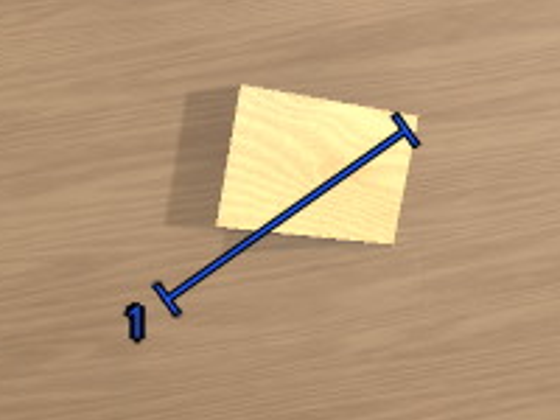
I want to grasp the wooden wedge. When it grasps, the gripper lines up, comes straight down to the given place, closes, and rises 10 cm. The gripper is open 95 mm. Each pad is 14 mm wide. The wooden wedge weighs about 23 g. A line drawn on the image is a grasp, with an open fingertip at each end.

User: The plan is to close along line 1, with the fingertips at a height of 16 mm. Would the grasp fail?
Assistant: Yes
